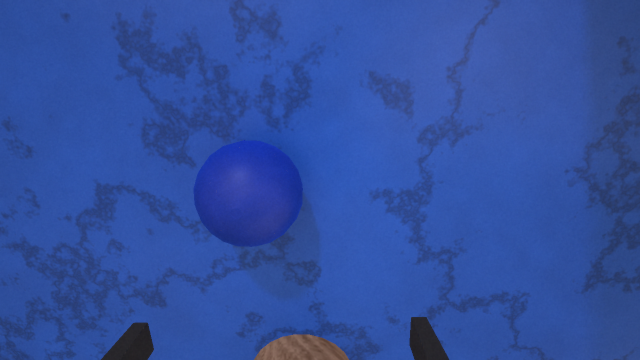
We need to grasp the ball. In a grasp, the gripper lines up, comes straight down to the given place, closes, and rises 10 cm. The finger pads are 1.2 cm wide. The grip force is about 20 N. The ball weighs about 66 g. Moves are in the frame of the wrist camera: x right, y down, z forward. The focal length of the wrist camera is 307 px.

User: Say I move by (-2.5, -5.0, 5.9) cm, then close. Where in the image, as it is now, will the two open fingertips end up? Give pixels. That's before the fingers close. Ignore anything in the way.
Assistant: (163, 190) and (331, 185)

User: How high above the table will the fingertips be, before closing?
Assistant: 3.5 cm

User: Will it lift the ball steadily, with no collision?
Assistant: Yes.

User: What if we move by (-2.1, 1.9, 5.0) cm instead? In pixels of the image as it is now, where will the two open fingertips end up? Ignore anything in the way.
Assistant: (163, 322) and (340, 319)

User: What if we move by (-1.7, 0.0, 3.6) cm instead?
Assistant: (156, 297) and (350, 293)
